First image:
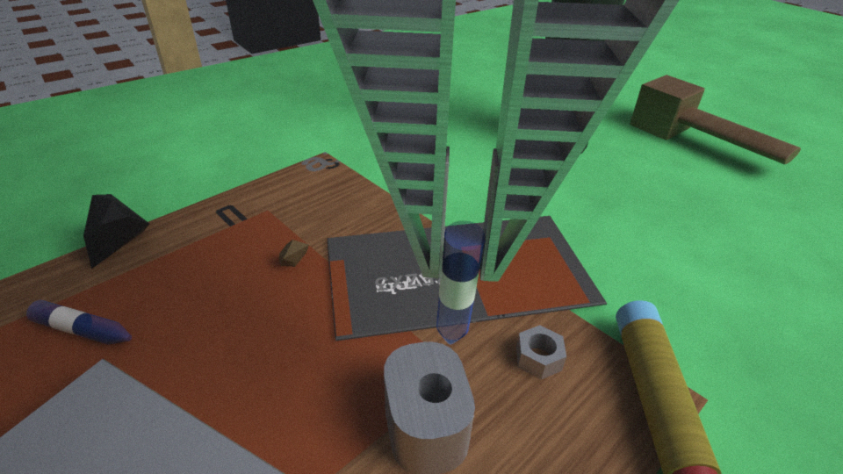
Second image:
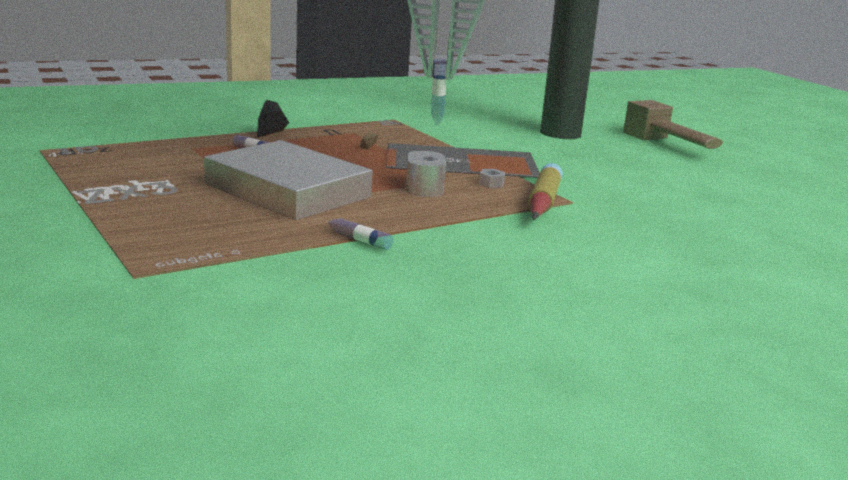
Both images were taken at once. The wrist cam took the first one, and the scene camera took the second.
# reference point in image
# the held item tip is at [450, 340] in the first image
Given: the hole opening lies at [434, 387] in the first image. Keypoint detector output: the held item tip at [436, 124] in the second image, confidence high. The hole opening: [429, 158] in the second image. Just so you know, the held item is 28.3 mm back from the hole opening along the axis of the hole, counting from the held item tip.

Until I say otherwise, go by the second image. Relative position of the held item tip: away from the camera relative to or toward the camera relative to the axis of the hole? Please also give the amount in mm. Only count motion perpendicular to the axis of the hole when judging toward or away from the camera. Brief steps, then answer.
The second image: tip at [436, 124], hole at [429, 158]
The first image: tip at [450, 340], hole at [434, 387]
Let g be the gap along the axis, d the offset away from the second image's camera, and s the offset to the right in the second image
s ≈ 3.6 mm
In the second image it looks 26.6 mm out along the axis: 0.96 g + 0.28 d = 26.6
In the first image it looks 15.1 mm out along the axis: 0.57 g + 0.8 d + 0.19 s = 15.1
Solving: g = 28.3 mm, d = -2.2 mm
=> Toward, 2.2 mm
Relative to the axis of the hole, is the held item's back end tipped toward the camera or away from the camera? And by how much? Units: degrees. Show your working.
If it were straight, the held item would be seen about 76° from end-on
It's seen about 67° from end-on
Its back end leans 76 - 67 = 9° toward the camera, so its tip points away from the camera
=> Toward, 9°
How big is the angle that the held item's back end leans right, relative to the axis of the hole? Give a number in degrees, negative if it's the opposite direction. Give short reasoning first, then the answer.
Tip at [436, 124]
50 mm back along its center line: [440, 62]
If it were straight, that would be at [441, 60]
The difference has a component of 1.4 px left
At about 1.33 px/mm, that's 1.4 / 1.33 = 1.1 mm
Its back end leans asin(1.1 / 50) = 1° that way, so its tip points right
=> -1
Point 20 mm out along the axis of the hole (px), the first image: [437, 352]
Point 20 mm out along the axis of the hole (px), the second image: [431, 134]
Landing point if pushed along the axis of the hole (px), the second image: [434, 159]
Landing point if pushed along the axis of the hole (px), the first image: [445, 391]
